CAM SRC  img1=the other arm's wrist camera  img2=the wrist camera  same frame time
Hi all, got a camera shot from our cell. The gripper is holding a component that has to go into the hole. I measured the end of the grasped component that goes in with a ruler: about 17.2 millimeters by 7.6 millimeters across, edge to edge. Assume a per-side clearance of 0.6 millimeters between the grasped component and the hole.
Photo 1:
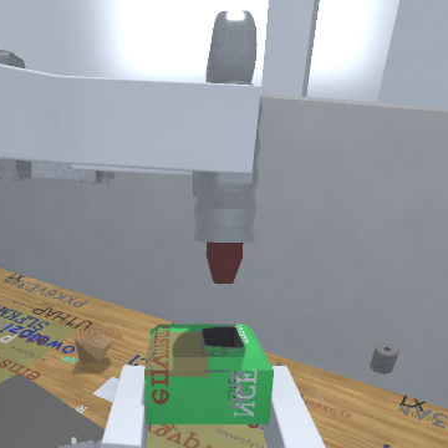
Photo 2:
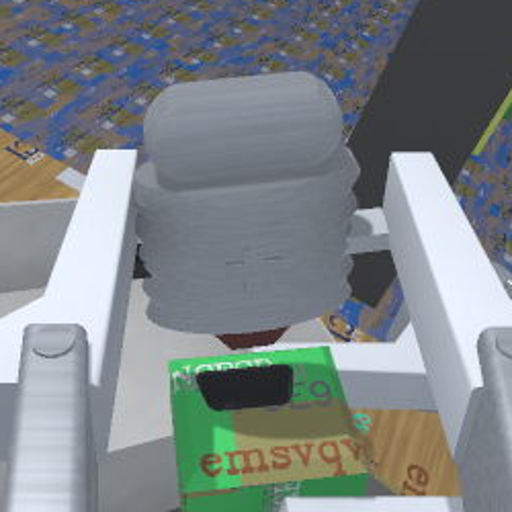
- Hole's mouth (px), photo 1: (221, 336)
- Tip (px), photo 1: (222, 281)
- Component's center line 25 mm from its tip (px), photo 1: (225, 170)
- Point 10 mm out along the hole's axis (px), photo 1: (222, 298)
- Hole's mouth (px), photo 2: (247, 387)
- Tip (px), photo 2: (250, 338)
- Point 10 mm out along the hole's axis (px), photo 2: (249, 352)
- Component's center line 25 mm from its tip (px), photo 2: (246, 233)
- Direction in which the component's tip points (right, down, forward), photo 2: [0.04, 0.79, 0.61]
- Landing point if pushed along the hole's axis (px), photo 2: (247, 388)
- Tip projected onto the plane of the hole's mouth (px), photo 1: (220, 336)
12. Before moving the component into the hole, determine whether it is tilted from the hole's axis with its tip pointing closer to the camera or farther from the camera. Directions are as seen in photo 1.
Closer
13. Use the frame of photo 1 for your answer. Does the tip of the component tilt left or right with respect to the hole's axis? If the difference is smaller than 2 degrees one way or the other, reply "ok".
ok
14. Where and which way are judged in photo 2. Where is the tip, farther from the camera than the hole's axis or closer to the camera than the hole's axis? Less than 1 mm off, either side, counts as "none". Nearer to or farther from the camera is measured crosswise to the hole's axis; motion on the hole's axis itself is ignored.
none
